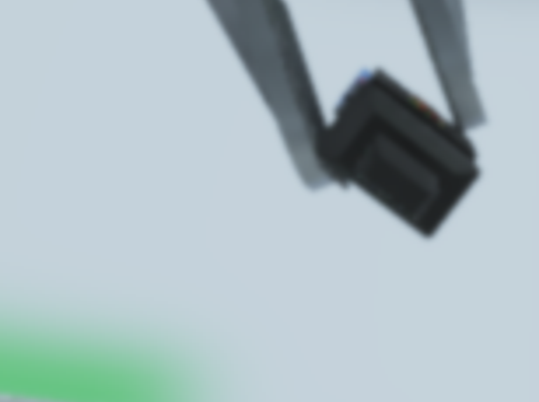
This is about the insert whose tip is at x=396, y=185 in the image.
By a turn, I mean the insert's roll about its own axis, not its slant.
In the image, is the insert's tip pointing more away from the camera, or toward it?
toward

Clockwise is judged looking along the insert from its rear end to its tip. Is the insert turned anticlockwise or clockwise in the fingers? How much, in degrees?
clockwise, 31°
